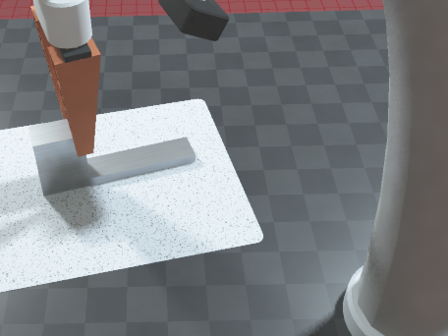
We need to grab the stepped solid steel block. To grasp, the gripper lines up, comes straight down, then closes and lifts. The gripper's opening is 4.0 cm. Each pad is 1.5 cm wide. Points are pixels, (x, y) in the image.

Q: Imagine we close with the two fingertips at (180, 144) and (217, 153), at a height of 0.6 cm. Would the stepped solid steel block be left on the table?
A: Yes
